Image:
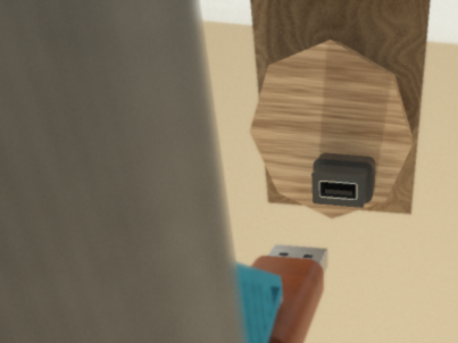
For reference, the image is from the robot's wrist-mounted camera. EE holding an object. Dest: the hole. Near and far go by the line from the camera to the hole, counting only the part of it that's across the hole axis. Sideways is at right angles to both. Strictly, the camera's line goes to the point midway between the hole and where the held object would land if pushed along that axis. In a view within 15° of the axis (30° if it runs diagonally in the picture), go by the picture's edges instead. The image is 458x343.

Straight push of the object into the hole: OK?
Yes. It's lined up and straight, so slide it straight in.

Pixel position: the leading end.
(301, 255)

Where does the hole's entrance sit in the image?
(338, 190)

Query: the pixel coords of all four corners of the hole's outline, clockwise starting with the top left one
(319, 181), (356, 184), (356, 199), (320, 196)

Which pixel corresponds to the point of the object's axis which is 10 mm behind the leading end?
(291, 272)

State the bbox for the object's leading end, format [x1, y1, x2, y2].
[275, 243, 328, 266]

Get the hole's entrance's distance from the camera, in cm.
16.0 cm

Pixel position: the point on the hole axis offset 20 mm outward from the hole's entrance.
(329, 206)

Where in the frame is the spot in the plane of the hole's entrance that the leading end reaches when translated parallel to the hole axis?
(338, 190)

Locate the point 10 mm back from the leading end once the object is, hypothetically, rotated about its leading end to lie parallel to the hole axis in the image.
(291, 273)
